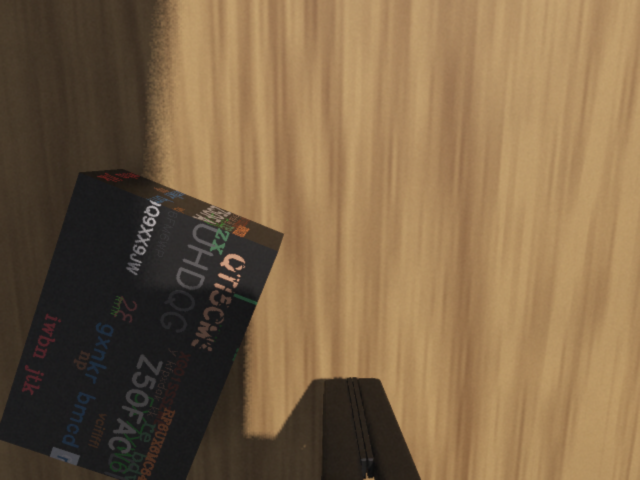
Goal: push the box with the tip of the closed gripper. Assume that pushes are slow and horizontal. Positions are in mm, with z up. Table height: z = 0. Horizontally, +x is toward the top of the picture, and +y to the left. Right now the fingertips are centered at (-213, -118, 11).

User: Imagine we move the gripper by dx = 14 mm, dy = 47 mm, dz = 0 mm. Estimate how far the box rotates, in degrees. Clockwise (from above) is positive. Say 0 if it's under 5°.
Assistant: 0
